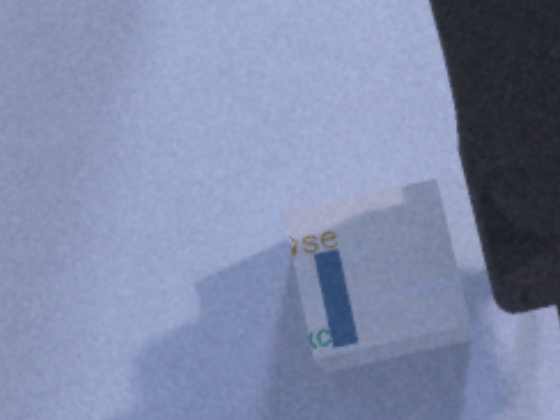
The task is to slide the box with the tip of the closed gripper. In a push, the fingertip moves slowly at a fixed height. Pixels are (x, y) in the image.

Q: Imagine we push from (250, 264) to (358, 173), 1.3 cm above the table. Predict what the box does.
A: It slides, and turns clockwise by about 40° (seen from above).
